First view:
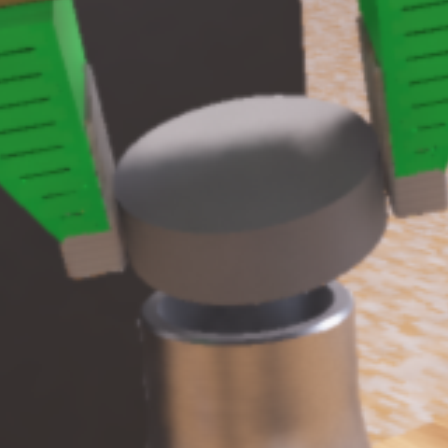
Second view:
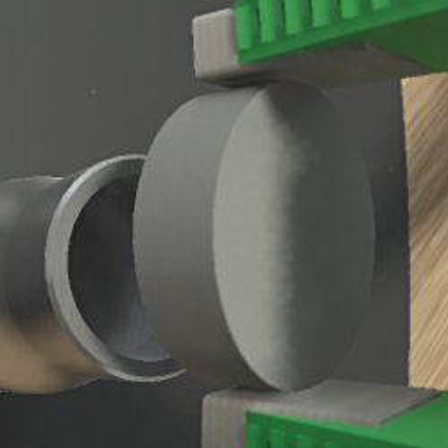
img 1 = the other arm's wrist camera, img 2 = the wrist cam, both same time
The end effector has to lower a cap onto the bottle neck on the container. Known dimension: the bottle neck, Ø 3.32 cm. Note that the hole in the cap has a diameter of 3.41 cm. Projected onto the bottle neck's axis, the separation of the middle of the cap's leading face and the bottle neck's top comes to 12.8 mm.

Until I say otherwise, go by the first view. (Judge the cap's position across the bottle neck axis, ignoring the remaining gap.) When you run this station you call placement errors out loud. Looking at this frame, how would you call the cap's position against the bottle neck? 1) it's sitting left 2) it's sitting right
2
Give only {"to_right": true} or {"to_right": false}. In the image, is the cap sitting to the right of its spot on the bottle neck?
{"to_right": true}
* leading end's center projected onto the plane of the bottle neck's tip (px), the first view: (264, 311)
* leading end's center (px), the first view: (258, 230)
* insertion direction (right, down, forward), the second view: [-0.43, 0.15, 0.89]
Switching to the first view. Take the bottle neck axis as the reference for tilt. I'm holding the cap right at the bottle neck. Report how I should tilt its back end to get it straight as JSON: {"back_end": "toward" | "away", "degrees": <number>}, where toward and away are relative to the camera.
{"back_end": "away", "degrees": 14.0}
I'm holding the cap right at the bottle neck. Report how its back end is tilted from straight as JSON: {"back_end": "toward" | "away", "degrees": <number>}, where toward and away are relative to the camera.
{"back_end": "toward", "degrees": 14.0}
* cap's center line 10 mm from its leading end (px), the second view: (293, 236)
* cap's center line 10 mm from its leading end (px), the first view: (248, 172)
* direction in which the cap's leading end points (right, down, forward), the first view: [0.12, 0.82, 0.55]
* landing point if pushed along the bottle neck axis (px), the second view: (176, 248)
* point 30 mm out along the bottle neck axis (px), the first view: (232, 111)
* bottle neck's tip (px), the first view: (246, 301)
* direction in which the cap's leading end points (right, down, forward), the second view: [-0.64, 0.04, 0.77]
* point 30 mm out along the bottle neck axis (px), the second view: (295, 240)
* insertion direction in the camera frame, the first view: [0.05, 0.94, 0.33]
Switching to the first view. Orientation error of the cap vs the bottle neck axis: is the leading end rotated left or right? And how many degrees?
right, 5.8°
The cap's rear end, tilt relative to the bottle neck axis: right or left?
left
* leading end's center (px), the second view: (230, 237)
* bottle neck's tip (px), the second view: (150, 266)
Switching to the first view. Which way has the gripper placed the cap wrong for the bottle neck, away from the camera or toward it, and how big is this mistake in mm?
Toward the camera, 4.7 mm.
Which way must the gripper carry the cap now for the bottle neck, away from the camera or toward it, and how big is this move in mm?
Away from the camera, 4.7 mm.
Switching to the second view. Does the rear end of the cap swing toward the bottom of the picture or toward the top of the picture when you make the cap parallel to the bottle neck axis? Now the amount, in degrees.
up, 7.7°
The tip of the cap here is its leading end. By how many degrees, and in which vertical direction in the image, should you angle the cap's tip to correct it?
7.7° down
